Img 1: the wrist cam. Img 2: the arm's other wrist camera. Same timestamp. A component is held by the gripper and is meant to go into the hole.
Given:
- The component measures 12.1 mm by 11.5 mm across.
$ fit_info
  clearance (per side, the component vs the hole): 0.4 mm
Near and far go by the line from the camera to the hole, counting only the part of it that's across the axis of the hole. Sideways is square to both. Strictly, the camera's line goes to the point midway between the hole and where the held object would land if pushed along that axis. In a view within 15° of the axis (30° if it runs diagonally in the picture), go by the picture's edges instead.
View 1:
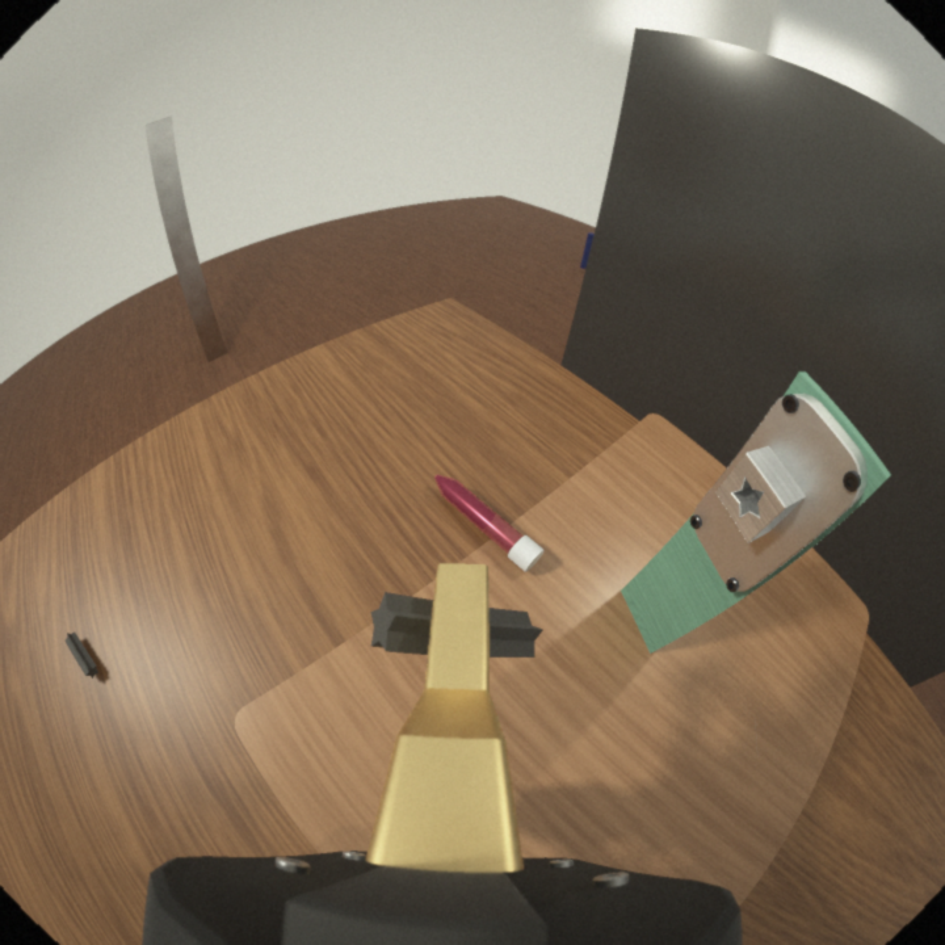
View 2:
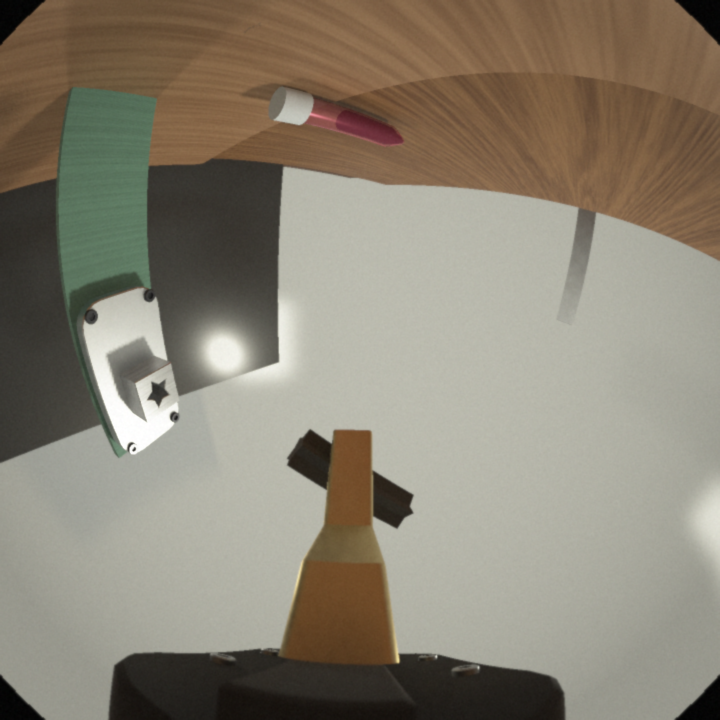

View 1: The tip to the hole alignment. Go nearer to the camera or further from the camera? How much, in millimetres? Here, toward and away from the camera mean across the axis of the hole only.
nearer, 11.5 mm
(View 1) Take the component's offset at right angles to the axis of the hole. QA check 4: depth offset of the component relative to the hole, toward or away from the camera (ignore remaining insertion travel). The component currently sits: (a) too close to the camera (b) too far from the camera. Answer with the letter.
b
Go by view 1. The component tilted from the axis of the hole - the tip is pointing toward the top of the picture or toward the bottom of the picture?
down
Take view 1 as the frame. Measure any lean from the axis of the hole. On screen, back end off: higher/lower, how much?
Higher, 17°
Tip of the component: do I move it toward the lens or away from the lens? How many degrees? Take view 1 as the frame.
Toward the lens, 30°
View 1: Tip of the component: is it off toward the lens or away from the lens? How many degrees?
Away from the lens, 30°
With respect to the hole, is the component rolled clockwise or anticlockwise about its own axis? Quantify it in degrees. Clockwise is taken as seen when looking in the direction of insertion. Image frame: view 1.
anticlockwise, 13°
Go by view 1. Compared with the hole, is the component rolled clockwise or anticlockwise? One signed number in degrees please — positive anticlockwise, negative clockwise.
13
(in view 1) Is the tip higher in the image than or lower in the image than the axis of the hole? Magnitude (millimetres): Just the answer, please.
lower, 13.5 mm
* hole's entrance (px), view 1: [747, 499]
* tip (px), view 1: [525, 636]
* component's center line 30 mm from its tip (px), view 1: [420, 628]
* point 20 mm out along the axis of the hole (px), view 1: [711, 514]
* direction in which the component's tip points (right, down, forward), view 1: [0.80, 0.30, 0.53]
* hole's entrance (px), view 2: [158, 392]
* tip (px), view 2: [296, 447]
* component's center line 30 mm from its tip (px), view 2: [380, 499]
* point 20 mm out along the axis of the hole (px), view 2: [184, 405]
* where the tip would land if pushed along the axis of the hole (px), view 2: [134, 374]
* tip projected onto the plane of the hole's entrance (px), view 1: [739, 546]
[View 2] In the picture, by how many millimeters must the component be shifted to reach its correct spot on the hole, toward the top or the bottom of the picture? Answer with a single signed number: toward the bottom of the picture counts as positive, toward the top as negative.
+2.0 mm
